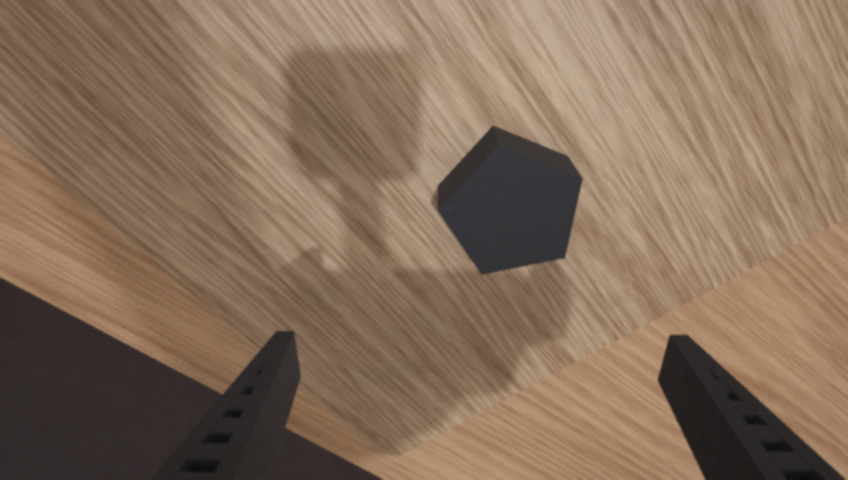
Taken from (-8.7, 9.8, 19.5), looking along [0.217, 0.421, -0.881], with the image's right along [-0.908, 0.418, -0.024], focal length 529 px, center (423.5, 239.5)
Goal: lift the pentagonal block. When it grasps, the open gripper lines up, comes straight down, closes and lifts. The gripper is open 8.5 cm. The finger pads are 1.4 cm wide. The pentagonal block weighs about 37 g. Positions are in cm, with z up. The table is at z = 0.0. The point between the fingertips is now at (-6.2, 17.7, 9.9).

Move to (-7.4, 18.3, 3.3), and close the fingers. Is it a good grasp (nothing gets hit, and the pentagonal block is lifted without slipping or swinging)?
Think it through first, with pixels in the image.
Open fingertips: (381, 227) and (630, 228)
Their height above the table: 3.3 cm
Way in: clear.
Between the pads: nothing. They close 1.0 cm short of it.
Answer: No
